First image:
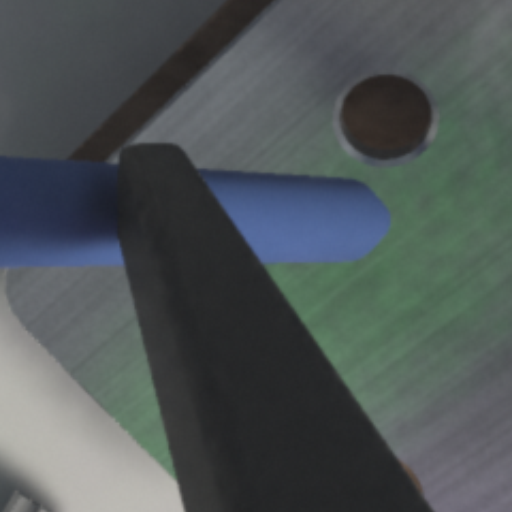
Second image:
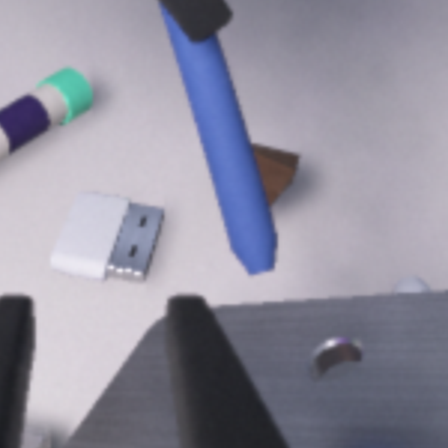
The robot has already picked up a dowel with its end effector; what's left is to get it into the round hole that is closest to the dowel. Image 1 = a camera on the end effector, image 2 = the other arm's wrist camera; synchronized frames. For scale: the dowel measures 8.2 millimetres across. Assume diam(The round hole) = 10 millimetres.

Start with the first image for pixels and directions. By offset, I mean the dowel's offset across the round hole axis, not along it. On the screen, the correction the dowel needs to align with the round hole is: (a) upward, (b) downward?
(a) upward
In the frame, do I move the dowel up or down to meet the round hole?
up
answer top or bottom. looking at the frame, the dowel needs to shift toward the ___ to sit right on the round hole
top
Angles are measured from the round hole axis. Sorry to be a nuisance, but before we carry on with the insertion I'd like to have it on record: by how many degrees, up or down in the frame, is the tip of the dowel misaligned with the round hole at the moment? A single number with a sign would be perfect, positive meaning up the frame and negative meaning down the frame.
-13°
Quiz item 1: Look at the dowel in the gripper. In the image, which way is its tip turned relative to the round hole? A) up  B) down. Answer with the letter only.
B
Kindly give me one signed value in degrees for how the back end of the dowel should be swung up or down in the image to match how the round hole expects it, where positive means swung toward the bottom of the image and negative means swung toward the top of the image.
+13°
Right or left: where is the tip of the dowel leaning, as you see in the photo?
right
